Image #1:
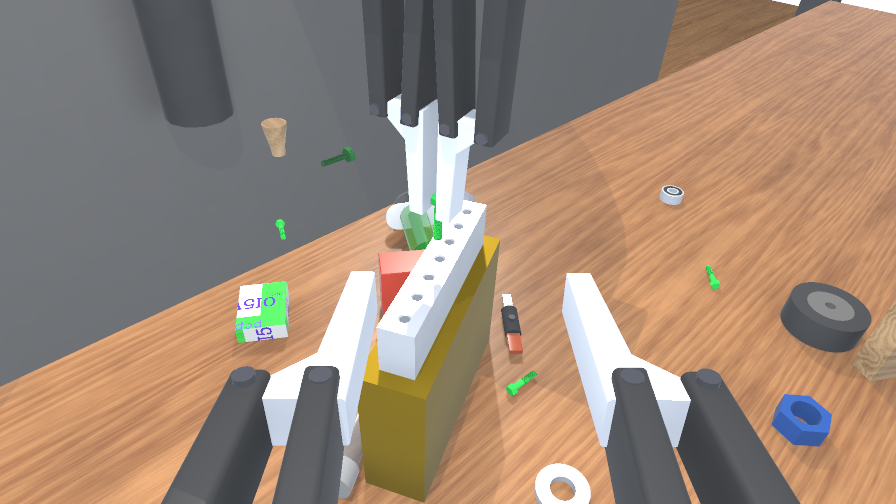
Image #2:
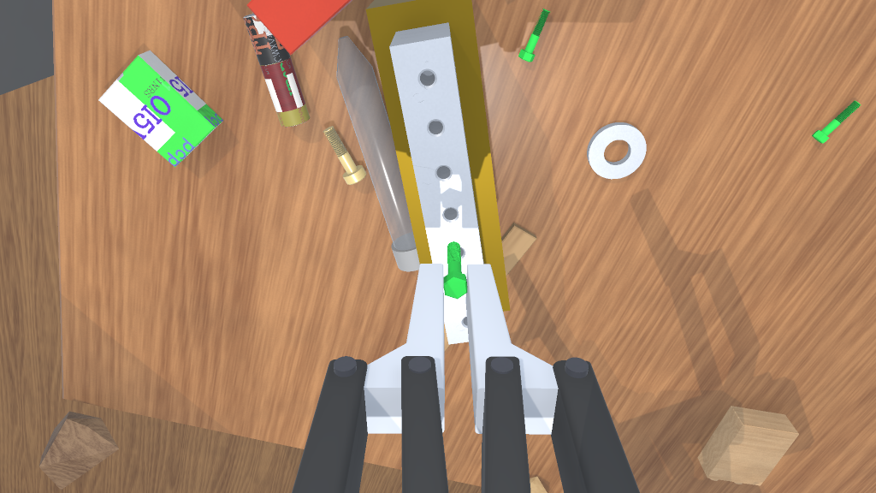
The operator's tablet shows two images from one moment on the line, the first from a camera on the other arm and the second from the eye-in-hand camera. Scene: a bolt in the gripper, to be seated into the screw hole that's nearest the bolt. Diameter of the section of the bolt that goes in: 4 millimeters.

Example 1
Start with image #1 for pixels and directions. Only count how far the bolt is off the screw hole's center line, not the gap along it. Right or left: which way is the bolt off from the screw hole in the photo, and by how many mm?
Left, 1.1 mm

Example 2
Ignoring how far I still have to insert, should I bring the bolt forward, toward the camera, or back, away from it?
I should bring it back.

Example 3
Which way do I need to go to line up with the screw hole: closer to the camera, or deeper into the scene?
Deeper into the scene.
